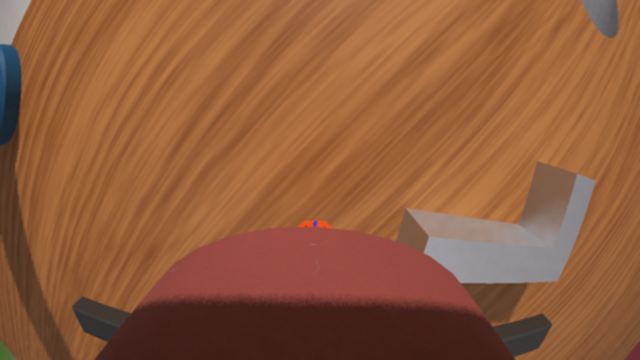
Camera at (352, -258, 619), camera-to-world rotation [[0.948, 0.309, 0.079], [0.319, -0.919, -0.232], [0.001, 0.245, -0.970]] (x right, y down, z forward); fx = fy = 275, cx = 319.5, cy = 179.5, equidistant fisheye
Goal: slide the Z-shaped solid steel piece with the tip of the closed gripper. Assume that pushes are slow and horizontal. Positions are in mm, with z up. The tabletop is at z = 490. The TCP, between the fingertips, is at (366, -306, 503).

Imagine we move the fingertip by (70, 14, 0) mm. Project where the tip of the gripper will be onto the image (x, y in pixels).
(454, 237)

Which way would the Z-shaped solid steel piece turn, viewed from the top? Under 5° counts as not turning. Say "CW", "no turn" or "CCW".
no turn
